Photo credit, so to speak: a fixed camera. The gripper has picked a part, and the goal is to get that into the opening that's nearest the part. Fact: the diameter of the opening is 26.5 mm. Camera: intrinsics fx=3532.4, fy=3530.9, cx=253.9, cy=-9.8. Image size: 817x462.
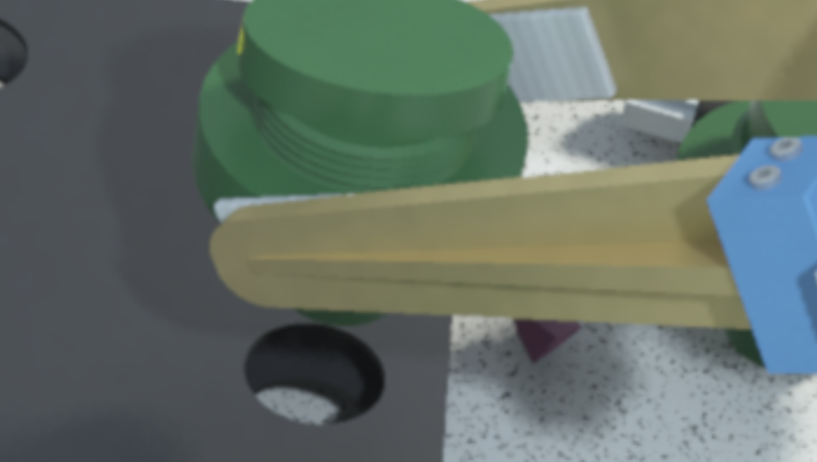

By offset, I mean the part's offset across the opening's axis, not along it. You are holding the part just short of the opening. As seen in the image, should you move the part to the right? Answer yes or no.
No
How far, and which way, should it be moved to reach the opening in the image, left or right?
1.3 mm left
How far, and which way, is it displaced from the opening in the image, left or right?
1.3 mm right
